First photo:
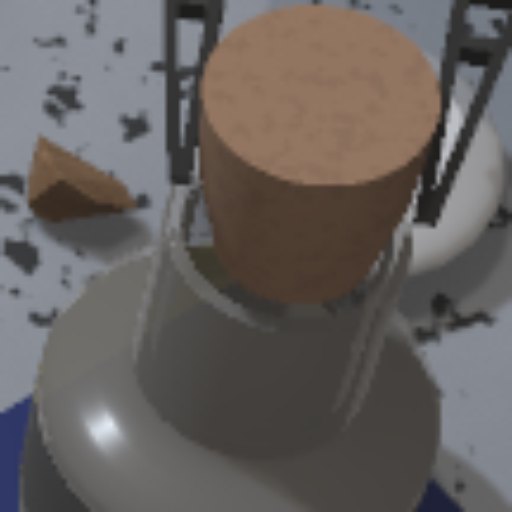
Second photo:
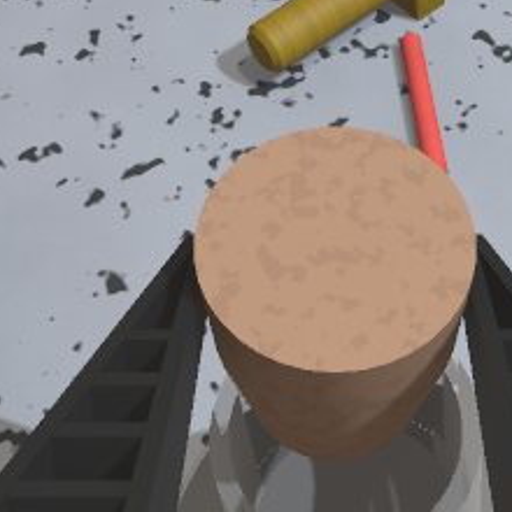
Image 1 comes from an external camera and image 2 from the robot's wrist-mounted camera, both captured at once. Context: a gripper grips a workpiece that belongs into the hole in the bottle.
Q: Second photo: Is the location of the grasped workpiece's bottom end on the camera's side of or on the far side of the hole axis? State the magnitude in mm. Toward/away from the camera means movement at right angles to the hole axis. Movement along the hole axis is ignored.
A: far side, 5.2 mm
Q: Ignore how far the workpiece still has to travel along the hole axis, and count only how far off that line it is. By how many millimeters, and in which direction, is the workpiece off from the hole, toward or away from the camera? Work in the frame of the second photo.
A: 5.2 mm away from the camera
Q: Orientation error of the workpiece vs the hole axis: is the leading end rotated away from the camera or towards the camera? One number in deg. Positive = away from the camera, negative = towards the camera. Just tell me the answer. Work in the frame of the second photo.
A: +1
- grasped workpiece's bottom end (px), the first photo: (295, 239)
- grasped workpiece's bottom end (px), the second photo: (335, 372)
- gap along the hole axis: 5.3 mm
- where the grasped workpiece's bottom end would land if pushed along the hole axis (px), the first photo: (289, 260)
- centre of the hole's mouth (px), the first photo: (287, 232)
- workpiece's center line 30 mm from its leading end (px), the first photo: (318, 106)
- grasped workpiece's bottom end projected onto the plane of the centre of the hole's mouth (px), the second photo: (337, 391)
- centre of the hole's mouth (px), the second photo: (344, 427)
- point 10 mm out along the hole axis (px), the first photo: (299, 191)
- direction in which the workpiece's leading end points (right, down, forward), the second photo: [0.00, 0.72, 0.70]
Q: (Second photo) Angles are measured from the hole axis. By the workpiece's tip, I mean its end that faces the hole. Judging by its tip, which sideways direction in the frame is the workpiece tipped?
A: Left
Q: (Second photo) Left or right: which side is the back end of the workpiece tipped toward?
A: Right
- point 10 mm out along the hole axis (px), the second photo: (340, 392)
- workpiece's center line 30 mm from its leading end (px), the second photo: (335, 251)
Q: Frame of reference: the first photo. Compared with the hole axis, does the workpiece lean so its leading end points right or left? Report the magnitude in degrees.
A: right, 4 degrees
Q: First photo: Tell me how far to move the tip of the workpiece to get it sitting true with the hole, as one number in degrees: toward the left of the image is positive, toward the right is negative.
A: 4°
